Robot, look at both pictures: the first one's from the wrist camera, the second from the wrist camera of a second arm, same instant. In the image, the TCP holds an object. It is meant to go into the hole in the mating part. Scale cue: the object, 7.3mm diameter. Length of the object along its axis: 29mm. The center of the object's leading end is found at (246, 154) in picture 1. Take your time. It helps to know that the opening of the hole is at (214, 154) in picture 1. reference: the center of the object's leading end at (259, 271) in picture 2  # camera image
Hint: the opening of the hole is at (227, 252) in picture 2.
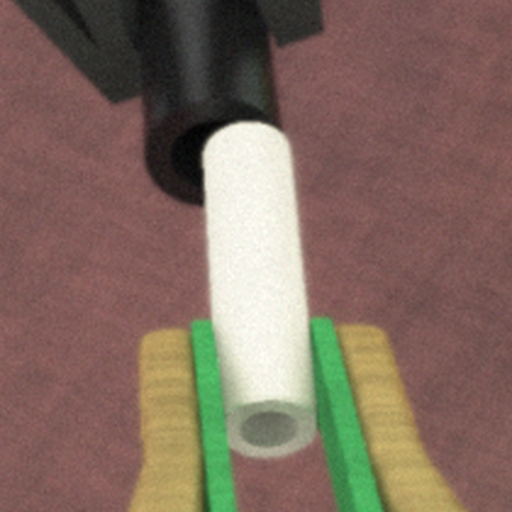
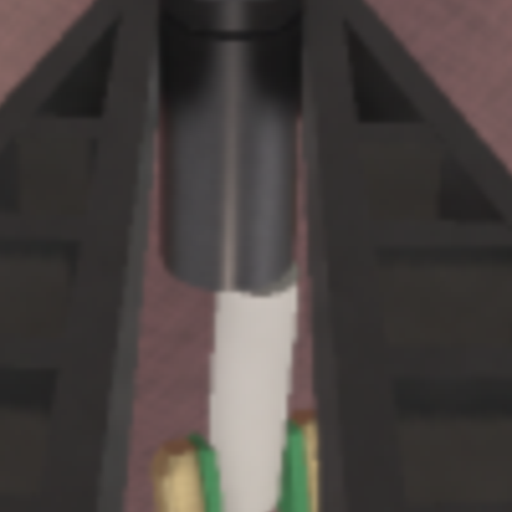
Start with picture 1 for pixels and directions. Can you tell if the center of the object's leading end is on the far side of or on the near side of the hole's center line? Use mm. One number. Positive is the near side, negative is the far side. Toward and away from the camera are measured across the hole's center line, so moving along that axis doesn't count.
1.1
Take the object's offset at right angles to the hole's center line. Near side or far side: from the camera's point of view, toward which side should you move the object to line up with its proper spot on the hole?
Far side
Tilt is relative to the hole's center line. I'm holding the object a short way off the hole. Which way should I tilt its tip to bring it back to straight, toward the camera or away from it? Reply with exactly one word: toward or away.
away
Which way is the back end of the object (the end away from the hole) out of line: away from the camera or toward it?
Away from the camera
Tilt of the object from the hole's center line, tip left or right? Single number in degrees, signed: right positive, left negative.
1.1
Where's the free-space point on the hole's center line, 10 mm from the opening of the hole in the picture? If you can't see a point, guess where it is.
(221, 233)
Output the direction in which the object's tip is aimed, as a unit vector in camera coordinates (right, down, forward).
[0.01, -0.74, 0.68]
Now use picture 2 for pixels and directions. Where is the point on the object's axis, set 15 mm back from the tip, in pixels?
(249, 393)
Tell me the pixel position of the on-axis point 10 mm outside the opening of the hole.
(225, 339)
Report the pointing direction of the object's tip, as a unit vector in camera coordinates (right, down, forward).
[0.04, -0.89, -0.44]
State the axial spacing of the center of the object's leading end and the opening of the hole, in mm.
1.8
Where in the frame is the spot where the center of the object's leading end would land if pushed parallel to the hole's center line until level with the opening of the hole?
(259, 255)
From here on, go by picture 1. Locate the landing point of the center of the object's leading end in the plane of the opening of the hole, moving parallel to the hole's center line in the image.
(245, 141)
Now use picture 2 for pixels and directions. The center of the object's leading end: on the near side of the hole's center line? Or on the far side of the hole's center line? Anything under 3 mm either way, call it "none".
none
